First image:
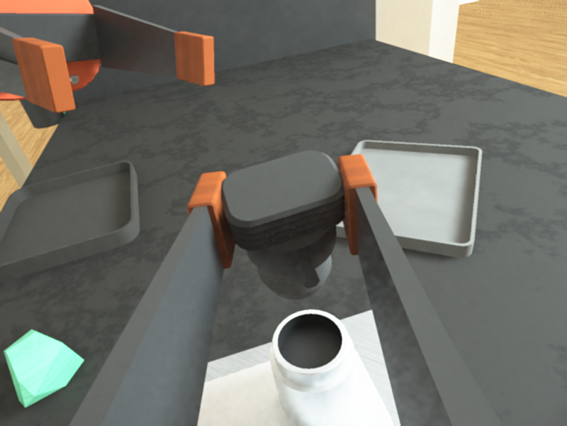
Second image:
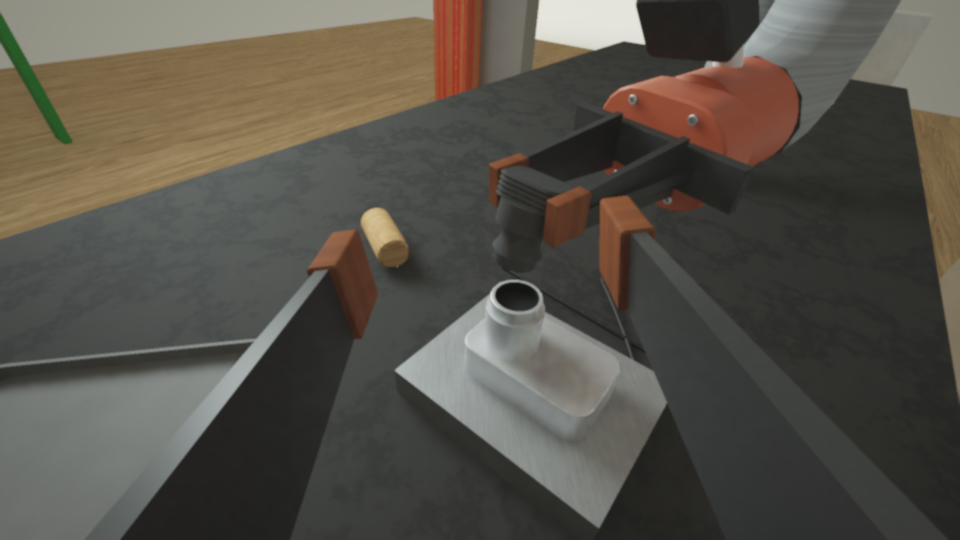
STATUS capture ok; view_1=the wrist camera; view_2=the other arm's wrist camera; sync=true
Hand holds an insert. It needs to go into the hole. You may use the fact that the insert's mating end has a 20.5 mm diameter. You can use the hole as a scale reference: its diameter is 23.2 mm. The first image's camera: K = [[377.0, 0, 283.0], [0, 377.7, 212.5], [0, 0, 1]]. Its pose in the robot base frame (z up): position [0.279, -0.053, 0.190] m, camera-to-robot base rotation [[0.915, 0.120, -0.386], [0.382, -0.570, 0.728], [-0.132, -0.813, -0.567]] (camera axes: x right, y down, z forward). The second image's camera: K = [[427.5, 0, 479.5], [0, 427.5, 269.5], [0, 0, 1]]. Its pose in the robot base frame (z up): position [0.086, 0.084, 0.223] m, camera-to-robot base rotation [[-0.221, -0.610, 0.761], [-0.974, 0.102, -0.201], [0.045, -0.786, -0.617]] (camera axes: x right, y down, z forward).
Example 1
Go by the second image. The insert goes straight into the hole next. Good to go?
No. Tilt the insert's back end 9° to the left and 9° nearer to the camera, pivoting on its tip. Shift the insert 3.6 mm to the right and 5.8 mm further from the camera. Then slide it straight in.
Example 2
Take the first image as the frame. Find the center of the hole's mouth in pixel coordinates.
(309, 339)
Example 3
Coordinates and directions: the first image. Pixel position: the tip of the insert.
(296, 273)
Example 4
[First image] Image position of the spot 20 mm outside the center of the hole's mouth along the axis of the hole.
(303, 300)
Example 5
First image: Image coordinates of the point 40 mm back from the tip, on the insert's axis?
(281, 185)
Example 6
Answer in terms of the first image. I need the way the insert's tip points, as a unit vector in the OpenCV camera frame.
[0.12, 0.67, 0.74]
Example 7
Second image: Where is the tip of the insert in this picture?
(513, 261)
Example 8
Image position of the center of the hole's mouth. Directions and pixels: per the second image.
(517, 296)
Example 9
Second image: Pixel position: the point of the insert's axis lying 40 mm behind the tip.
(538, 180)
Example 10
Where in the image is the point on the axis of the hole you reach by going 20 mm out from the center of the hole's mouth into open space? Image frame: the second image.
(521, 265)
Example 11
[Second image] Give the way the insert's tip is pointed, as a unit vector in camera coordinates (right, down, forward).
[-0.22, 0.85, 0.49]
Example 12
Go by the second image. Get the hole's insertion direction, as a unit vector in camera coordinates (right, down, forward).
[-0.05, 0.79, 0.62]
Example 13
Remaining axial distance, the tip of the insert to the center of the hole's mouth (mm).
26.0 mm
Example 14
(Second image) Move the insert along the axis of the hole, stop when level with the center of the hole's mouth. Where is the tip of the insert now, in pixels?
(509, 302)
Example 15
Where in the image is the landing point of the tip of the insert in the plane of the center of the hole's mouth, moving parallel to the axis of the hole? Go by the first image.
(304, 324)
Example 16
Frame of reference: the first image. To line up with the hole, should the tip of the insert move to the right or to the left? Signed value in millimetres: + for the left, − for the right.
-1.2
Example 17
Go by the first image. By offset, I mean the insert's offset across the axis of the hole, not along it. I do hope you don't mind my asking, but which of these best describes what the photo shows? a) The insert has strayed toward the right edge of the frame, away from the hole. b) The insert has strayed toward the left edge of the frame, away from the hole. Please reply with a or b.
b
